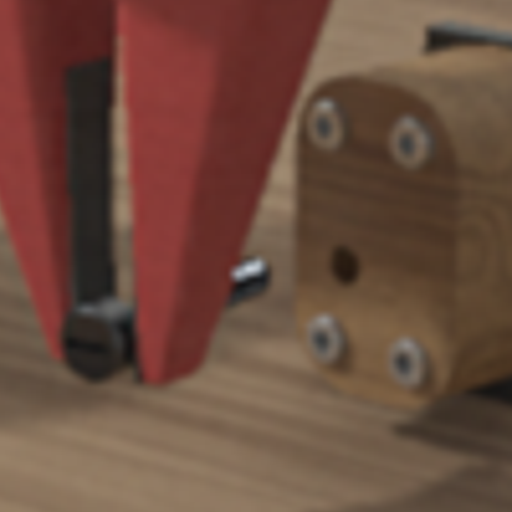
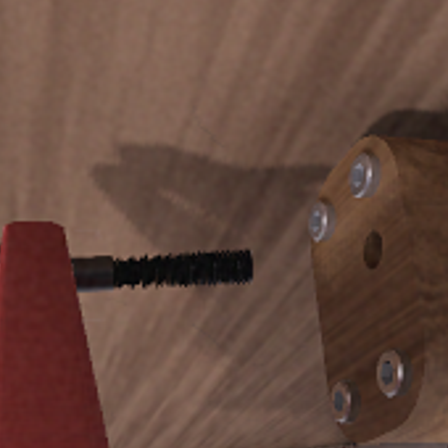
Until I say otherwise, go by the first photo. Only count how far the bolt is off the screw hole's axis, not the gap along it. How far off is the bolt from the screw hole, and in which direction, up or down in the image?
1.5 mm up
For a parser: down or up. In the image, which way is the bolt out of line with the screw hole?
up
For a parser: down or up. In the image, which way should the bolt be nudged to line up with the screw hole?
down
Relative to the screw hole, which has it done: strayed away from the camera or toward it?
toward
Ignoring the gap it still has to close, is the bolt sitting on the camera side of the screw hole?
Yes
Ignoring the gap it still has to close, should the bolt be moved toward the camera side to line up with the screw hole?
No
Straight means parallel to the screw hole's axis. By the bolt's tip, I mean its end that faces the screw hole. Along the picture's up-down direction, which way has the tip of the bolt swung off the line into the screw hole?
Upward
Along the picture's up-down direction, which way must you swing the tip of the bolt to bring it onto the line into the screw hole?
Downward
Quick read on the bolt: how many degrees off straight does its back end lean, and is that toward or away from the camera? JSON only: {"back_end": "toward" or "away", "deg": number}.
{"back_end": "toward", "deg": 11}
